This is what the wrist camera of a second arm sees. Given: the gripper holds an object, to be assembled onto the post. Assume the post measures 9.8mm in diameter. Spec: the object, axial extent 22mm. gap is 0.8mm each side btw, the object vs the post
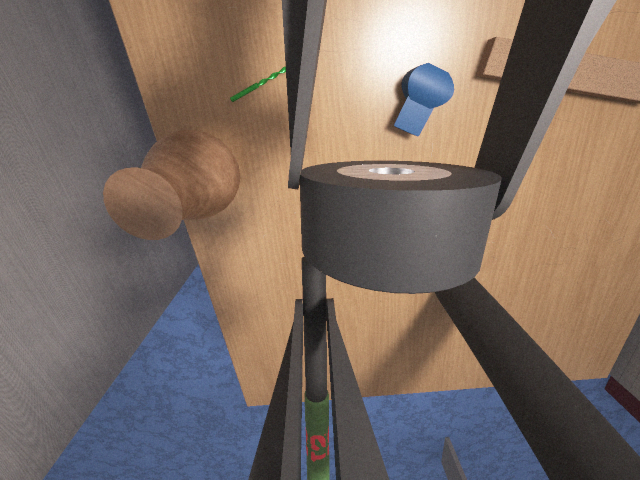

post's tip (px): (313, 258)
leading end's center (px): (384, 247)
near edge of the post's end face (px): (312, 262)
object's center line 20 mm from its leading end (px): (390, 177)
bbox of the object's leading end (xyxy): [302, 221, 479, 295]
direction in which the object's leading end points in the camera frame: [0.01, 0.93, 0.35]
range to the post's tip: 10.7 cm
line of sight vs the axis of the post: 70°
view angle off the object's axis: 66°
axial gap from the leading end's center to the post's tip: 12.9 mm
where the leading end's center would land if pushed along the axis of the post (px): (382, 289)
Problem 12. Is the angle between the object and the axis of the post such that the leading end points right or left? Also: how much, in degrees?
left, 1°
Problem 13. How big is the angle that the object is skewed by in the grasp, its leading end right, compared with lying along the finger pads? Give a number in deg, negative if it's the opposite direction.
10
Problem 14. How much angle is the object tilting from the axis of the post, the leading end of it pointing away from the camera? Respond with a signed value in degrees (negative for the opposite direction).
7
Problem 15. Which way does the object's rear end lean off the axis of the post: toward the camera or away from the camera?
toward
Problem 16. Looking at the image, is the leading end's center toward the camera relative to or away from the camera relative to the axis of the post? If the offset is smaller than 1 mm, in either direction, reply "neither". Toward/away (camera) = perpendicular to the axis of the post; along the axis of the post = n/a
toward
